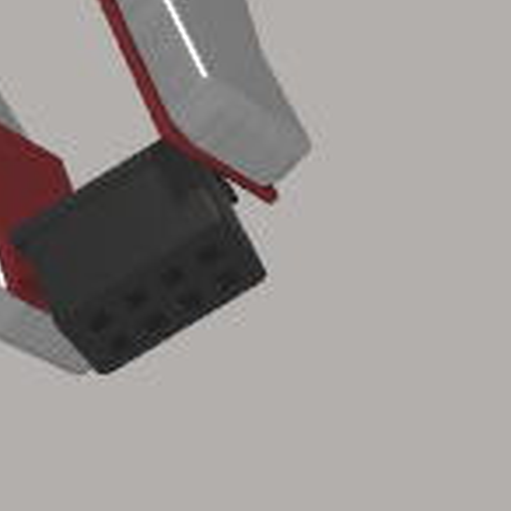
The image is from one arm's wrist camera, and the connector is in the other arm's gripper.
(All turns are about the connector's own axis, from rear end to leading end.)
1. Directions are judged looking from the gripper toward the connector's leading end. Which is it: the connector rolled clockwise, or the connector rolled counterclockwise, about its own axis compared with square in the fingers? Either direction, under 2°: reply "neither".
Counterclockwise
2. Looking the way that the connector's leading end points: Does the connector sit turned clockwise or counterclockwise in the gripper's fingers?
Counterclockwise
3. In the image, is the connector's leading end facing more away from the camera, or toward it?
Toward
